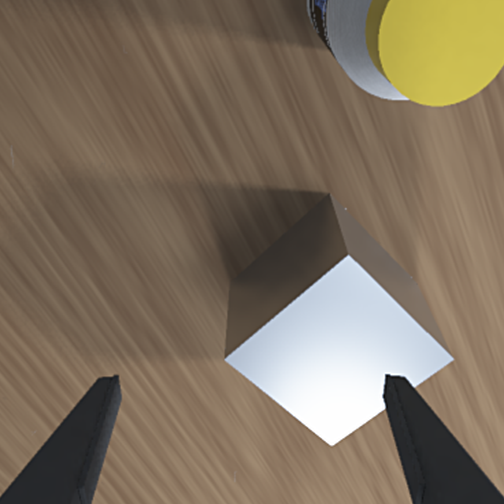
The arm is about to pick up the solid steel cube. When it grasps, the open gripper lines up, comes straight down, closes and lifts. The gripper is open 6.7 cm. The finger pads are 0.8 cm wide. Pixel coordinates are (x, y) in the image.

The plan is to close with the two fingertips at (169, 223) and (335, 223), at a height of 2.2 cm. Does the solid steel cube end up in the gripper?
No
